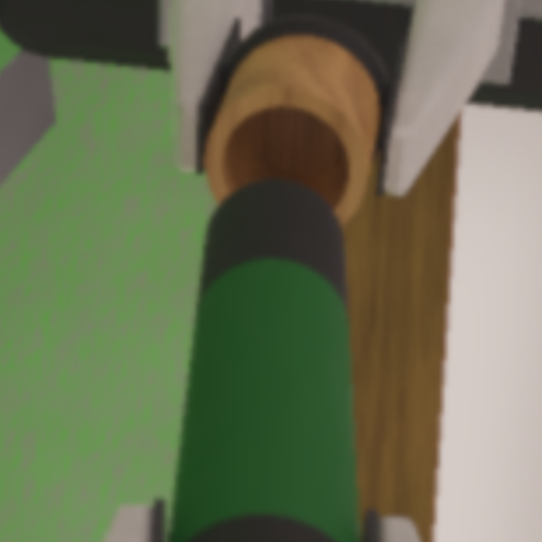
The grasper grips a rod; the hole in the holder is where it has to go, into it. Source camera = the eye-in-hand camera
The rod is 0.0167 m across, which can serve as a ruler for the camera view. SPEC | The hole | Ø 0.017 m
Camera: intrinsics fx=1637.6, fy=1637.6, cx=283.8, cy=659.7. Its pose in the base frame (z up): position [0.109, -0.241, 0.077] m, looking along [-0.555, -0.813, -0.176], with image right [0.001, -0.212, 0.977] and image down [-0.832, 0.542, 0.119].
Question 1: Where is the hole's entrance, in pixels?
(285, 168)

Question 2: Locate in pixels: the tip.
(274, 241)

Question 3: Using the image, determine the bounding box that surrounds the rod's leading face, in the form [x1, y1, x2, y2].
[221, 188, 328, 291]

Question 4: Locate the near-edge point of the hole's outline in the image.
(303, 109)

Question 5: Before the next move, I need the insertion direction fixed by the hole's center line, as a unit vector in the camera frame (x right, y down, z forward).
[0.13, -0.65, 0.75]

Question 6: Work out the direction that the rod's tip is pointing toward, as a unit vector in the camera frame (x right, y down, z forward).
[0.01, -0.60, 0.80]

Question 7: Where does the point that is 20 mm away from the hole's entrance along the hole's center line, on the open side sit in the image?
(265, 237)

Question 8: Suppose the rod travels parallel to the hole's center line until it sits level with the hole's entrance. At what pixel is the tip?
(299, 155)

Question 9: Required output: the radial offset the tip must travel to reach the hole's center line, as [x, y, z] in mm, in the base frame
[-1.9, -0.1, -1.8]

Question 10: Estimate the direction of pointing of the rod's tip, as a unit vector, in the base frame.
[0.05, -0.98, -0.20]

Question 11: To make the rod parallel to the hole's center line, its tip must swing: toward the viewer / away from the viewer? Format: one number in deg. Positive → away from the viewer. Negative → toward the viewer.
-6

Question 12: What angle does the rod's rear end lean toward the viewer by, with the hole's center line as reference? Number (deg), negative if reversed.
6

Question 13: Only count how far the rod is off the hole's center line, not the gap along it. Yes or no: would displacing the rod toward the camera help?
No

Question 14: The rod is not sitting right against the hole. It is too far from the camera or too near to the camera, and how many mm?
Too near to the camera, by 2.3 mm.

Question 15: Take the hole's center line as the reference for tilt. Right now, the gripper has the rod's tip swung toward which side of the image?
Left

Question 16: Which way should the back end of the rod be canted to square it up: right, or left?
It should be canted left.
